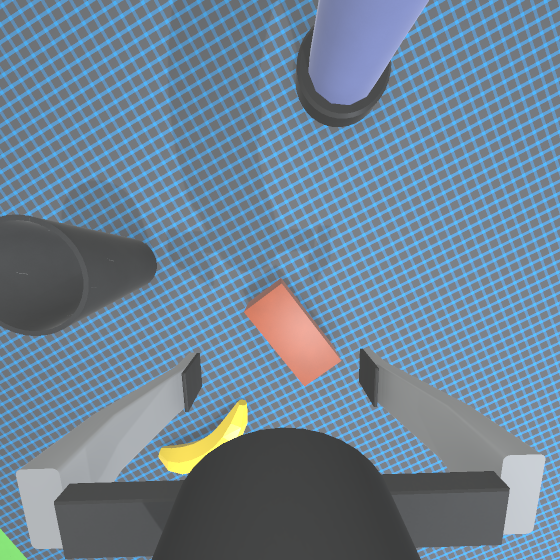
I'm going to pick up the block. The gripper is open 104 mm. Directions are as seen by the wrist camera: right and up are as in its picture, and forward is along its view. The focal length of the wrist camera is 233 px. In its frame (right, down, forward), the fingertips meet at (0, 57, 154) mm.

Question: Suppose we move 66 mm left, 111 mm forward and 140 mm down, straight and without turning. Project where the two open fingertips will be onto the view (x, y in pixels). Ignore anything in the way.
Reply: (176, 455) and (268, 452)

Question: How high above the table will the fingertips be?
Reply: 33 mm

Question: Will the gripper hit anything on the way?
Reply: No

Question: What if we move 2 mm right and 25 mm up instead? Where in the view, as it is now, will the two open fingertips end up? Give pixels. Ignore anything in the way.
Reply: (203, 331) and (361, 327)

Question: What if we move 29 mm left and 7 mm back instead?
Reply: (151, 373) and (316, 369)

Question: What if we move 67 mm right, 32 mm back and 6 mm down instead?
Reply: (308, 404) and (507, 398)

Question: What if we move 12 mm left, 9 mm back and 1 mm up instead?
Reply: (177, 373) and (344, 369)

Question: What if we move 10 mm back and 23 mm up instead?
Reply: (196, 338) and (364, 334)

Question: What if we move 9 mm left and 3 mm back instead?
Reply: (185, 371) and (346, 366)

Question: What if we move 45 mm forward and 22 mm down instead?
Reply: (219, 375) and (341, 372)

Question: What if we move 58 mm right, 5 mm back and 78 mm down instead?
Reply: (289, 495) and (452, 491)
